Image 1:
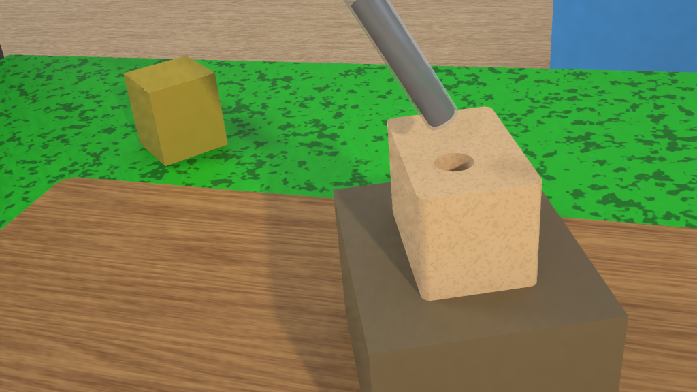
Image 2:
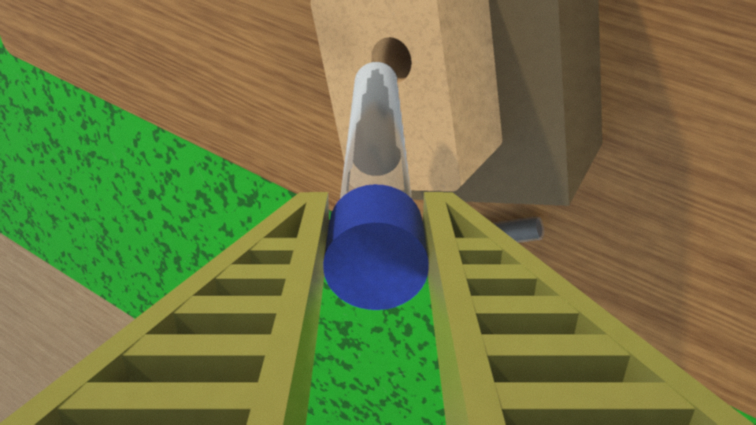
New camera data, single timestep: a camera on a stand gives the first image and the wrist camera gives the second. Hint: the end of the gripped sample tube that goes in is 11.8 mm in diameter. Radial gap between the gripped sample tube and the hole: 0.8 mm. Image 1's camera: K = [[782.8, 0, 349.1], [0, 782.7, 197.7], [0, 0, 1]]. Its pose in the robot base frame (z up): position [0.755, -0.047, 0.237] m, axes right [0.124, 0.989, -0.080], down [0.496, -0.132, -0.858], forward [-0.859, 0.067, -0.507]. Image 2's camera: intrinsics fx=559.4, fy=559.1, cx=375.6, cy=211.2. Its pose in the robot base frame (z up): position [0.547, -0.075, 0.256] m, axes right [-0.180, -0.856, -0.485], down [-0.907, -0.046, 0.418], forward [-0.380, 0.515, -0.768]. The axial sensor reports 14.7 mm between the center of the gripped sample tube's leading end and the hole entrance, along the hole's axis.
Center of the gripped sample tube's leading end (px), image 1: (443, 120)
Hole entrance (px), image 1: (454, 162)
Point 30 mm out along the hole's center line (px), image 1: (452, 79)
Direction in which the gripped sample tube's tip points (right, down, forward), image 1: [0.55, 0.74, 0.39]
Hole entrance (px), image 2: (391, 60)
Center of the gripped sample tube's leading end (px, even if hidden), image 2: (376, 82)
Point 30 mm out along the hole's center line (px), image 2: (335, 85)
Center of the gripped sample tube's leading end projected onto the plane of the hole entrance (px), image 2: (400, 70)
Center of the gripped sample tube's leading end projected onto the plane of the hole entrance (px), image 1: (444, 158)
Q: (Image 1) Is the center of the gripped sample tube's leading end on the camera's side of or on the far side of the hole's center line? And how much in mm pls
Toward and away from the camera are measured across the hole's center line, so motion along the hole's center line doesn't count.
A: 2.5 mm to the far side
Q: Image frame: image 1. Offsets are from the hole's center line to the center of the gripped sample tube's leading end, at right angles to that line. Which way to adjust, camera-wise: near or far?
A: Near.
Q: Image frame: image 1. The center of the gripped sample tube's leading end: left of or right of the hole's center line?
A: Left
